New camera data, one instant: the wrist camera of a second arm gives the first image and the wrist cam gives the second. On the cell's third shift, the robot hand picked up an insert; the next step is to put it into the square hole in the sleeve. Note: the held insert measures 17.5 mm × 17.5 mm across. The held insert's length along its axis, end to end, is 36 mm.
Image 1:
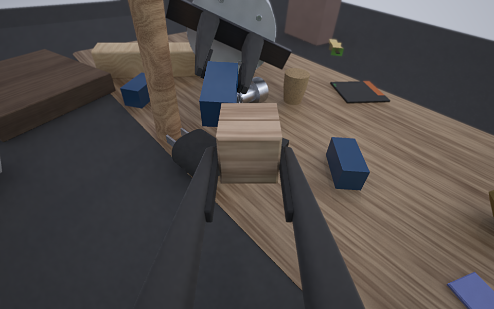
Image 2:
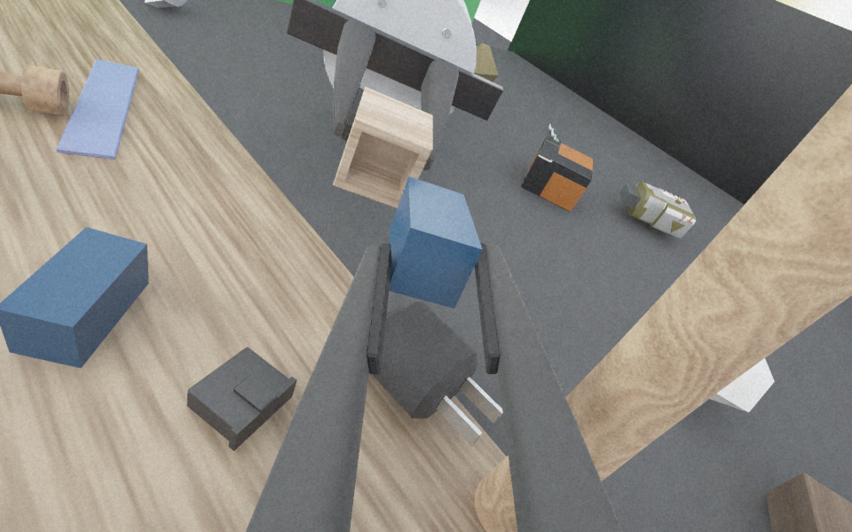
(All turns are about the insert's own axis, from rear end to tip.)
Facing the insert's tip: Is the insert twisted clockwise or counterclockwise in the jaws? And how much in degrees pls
20° counterclockwise
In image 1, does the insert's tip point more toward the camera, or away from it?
toward
